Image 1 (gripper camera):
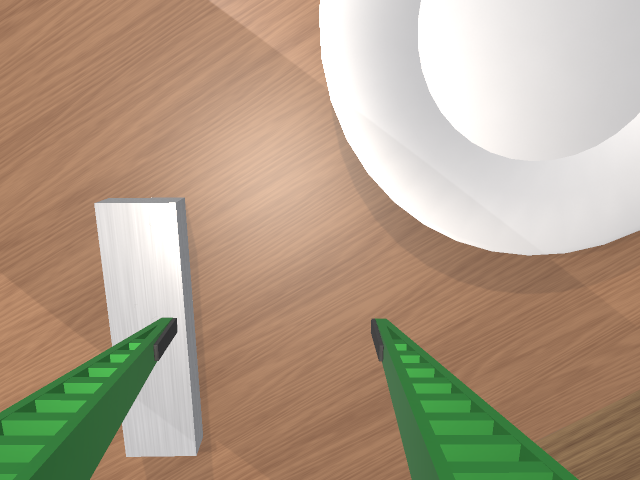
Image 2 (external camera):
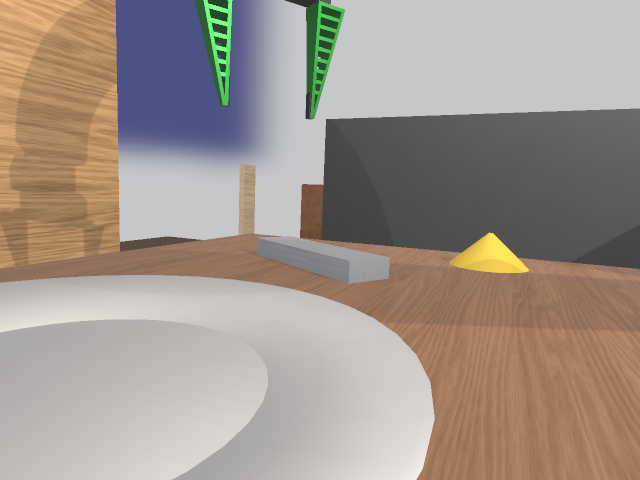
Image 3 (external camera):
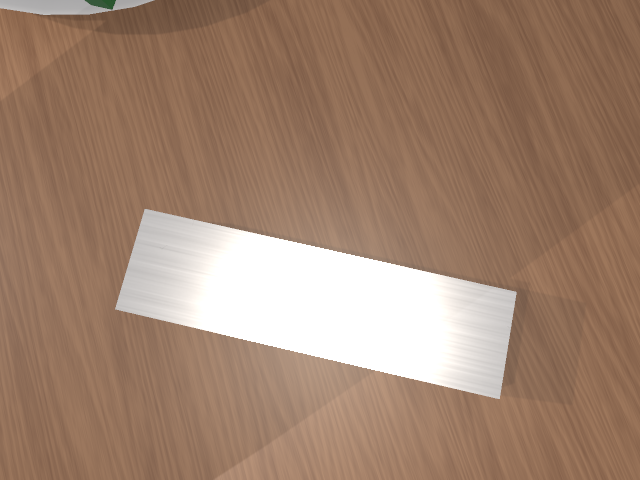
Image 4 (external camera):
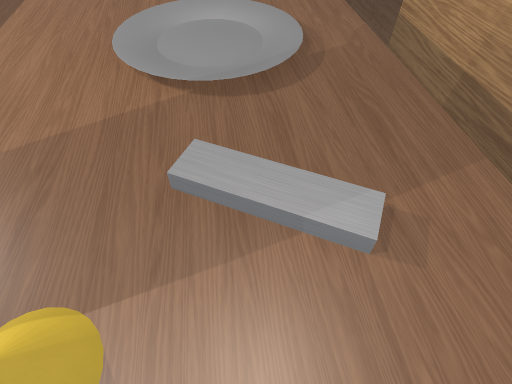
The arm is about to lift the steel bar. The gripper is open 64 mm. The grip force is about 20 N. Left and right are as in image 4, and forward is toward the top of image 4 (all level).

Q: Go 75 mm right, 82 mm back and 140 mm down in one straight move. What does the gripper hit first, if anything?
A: The steel bar
